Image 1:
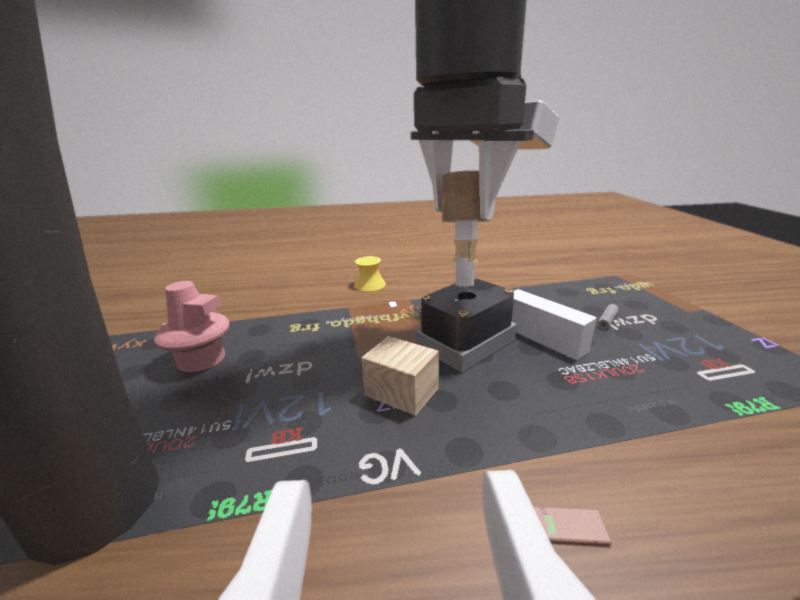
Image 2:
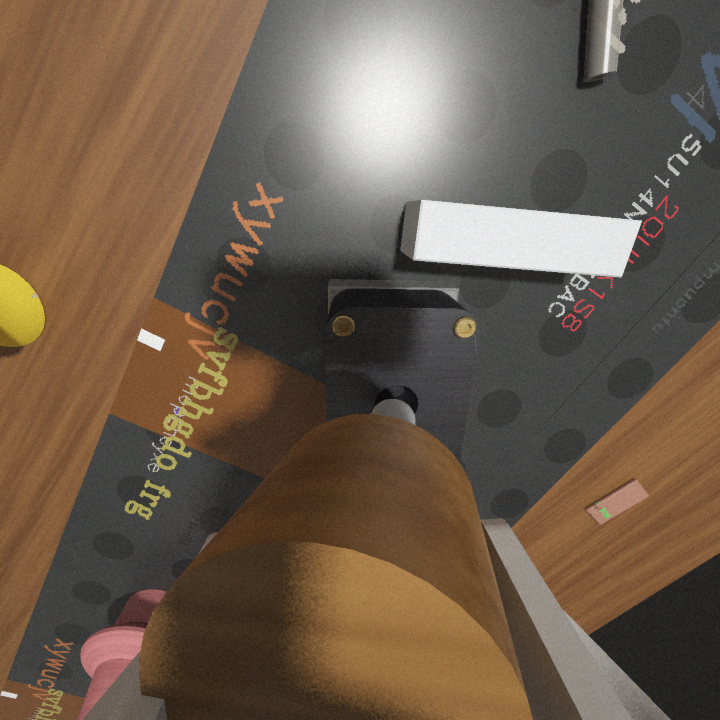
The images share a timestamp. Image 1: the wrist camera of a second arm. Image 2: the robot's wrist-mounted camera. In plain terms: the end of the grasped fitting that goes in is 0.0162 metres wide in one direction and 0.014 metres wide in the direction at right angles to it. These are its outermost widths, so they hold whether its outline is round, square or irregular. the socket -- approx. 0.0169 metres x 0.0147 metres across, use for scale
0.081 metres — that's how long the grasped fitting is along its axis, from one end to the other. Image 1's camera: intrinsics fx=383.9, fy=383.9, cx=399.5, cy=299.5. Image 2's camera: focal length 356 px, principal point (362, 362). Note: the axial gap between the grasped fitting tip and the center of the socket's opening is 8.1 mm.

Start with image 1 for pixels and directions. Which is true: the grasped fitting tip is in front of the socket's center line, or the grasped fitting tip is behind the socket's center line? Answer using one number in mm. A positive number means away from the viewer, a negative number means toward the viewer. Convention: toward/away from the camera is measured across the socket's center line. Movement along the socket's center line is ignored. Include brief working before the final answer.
Image 1: tip at (464, 285), socket at (466, 295)
Image 2: tip at (392, 420), socket at (396, 405)
Let g be the gap along the axis, d the offset away from image 1's camera, and s the offset to the right in image 1
s ≈ -2.0 mm
In image 1 it looks 7.7 mm out along the axis: 0.91 g + 0.41 d = 7.7
In image 2 it looks 4.2 mm out along the axis: 0.51 g - 0.79 d - 0.34 s = 4.2
Solving: g = 8.1 mm, d = 0.8 mm
=> 0.8
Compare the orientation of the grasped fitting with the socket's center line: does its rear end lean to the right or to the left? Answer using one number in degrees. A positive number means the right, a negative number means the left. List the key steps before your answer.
Tip at (464, 285)
50 mm back along its center line: (466, 218)
If it were straight, that would be at (467, 220)
The difference has a component of 1.4 px to the left
At about 1.4 px/mm, that's 1.4 / 1.4 = 1.0 mm
Its rear end leans asin(1.0 / 50) = 1° that way, so its tip points to the right
=> -1
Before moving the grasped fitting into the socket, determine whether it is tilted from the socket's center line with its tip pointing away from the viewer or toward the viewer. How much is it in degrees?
Toward, 17°
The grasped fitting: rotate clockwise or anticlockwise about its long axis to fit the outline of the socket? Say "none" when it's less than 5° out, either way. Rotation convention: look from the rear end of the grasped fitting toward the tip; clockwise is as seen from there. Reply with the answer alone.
none
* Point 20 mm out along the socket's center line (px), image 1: (467, 271)
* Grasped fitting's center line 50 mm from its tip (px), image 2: (369, 515)
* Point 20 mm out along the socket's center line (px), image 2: (405, 441)
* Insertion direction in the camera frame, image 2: [-0.04, -0.39, 0.92]
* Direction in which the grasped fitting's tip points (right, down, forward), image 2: [0.16, -0.17, 0.97]
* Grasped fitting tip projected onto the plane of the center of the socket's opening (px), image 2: (390, 406)
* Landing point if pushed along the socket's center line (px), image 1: (464, 295)
